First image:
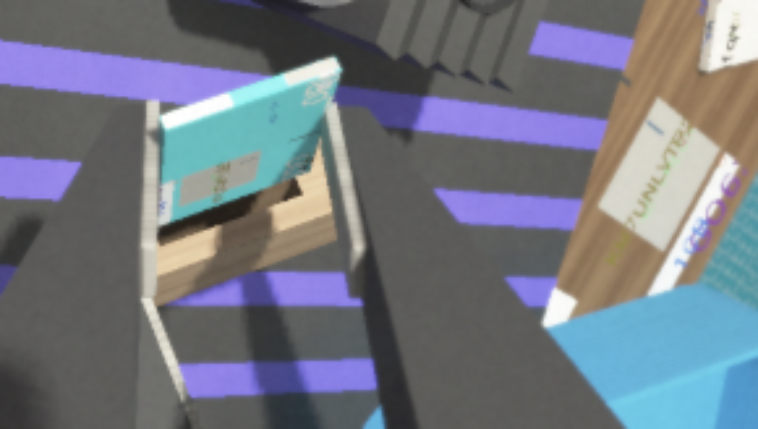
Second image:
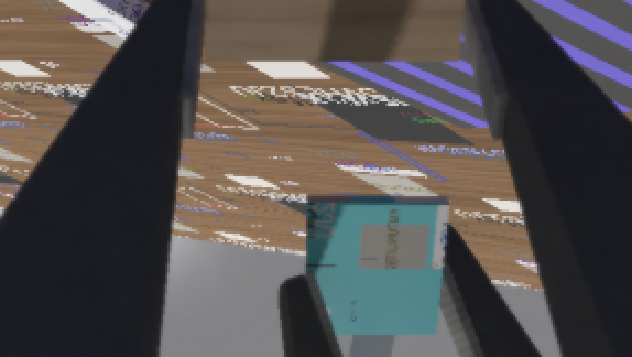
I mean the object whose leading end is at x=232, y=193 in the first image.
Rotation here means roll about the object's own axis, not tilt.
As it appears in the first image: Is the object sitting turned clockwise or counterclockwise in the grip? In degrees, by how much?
Counterclockwise, 22.2 degrees
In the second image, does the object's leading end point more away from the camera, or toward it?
Toward
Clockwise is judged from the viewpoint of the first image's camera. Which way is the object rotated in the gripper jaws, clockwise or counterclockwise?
Counterclockwise
